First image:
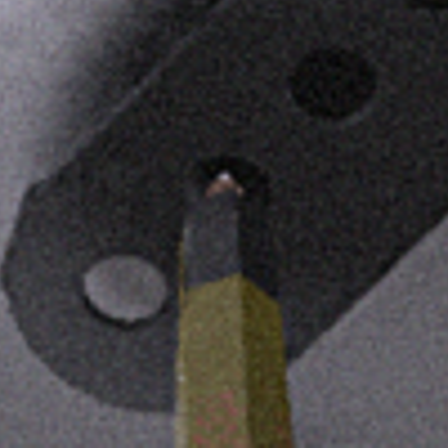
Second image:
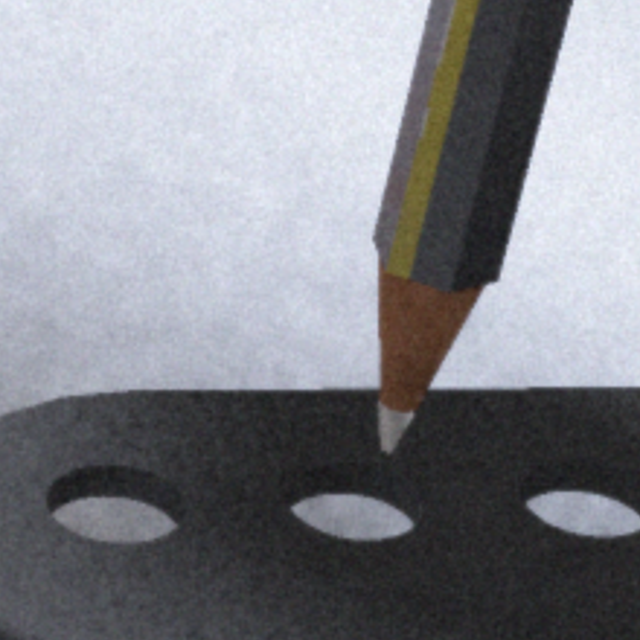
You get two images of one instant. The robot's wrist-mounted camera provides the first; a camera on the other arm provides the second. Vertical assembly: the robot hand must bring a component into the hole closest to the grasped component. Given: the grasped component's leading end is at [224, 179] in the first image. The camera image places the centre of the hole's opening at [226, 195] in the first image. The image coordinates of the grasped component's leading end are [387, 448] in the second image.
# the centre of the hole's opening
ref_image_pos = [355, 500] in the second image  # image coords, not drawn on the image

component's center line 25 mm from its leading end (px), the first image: [227, 278]
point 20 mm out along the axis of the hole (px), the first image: [219, 293]
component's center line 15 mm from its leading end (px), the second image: [441, 234]
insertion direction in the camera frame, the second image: [-0.08, 0.80, 0.59]
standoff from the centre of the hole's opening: 2.5 mm
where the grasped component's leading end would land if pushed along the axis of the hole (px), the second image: [382, 482]
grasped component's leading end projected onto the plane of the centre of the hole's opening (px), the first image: [225, 168]
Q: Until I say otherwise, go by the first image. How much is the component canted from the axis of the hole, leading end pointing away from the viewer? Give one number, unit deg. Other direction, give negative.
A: 6.0
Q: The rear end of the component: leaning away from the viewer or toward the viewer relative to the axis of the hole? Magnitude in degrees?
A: 6.0 degrees toward
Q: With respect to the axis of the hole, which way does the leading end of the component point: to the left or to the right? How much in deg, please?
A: 2.0 degrees left
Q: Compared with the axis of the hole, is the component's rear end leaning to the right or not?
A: yes
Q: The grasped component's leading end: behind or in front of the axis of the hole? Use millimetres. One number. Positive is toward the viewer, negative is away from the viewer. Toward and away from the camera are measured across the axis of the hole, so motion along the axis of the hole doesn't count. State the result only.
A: 2.9
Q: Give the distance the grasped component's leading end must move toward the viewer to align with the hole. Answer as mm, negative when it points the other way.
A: -2.9
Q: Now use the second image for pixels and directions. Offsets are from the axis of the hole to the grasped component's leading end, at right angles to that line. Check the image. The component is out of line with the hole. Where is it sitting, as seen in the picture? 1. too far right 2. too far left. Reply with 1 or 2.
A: 1
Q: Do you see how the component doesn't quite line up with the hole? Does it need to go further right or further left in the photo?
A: It needs to go further left.
